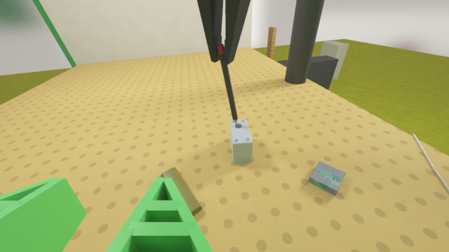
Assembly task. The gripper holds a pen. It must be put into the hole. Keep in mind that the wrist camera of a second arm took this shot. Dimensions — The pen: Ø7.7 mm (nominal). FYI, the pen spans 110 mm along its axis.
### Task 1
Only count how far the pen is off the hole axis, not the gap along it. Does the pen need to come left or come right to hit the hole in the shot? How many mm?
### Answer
Right, 3 mm
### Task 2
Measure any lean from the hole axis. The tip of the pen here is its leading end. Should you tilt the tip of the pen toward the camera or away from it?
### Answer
away
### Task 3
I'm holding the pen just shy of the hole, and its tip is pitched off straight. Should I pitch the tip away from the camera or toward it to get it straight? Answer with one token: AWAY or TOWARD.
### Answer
AWAY
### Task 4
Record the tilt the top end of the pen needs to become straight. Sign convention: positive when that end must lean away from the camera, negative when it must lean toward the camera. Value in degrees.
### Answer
-2°
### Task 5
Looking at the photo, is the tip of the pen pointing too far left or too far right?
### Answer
It's pointing too far right.
